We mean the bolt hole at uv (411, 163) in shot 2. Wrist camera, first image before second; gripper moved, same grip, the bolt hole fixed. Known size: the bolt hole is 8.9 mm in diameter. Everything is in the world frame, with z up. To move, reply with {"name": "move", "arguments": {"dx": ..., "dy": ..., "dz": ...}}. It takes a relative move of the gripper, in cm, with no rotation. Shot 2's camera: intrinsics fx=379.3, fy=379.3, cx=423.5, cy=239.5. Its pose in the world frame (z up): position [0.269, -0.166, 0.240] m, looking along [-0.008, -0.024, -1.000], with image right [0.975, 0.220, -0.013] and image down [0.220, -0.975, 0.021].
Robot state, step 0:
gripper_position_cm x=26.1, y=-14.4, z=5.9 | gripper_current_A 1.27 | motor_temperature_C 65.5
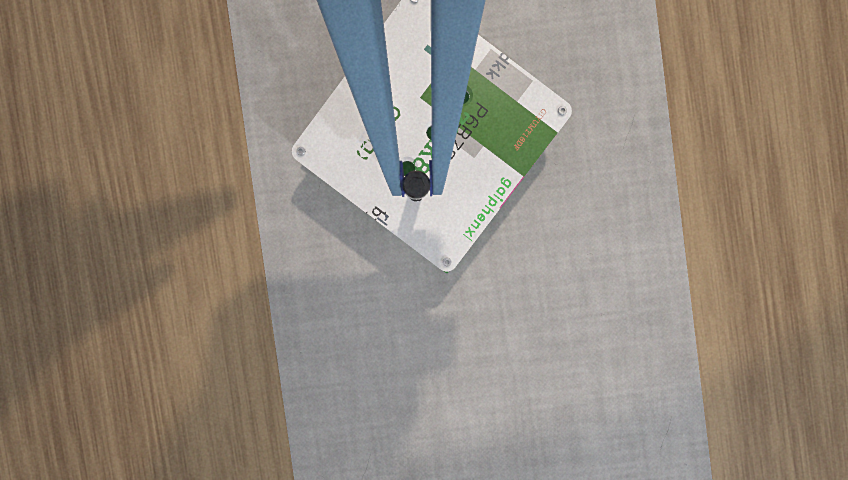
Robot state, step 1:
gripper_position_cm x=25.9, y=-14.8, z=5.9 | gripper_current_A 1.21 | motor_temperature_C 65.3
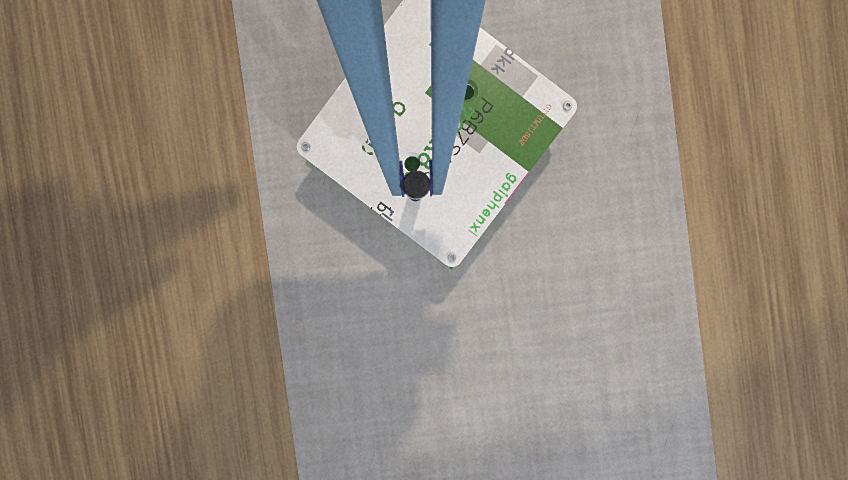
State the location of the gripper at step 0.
x=26.1, y=-14.4, z=5.9

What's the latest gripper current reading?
1.21 A

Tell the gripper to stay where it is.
{"name": "move", "arguments": {"dx": 0.0, "dy": 0.0, "dz": 0.0}}
